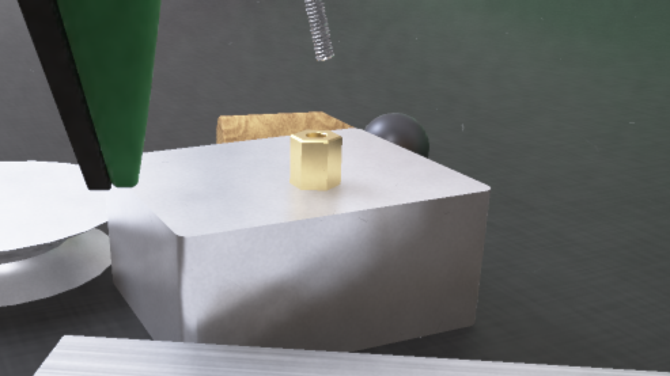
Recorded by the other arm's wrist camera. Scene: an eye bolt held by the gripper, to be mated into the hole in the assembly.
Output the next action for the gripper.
Swing the eye bolt's rear end 13 degrees to the right and 5 degrees further from the camera, pivoting on its leading end. Shift the eye bolt 2 mm to the left and 1 mm further from the camera. Then slide it straight in.
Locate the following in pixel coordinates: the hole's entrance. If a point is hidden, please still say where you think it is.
[316, 135]
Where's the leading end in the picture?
[325, 57]
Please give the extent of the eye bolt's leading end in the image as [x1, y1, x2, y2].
[316, 54, 334, 60]
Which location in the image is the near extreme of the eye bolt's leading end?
[325, 60]
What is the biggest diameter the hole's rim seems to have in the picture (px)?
22 px
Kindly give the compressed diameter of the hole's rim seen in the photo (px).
5 px
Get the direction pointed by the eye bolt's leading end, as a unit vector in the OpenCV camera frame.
[0.25, 0.83, 0.49]
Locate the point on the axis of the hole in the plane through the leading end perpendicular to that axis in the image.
[318, 56]
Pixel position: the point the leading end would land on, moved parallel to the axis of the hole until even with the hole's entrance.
[323, 136]
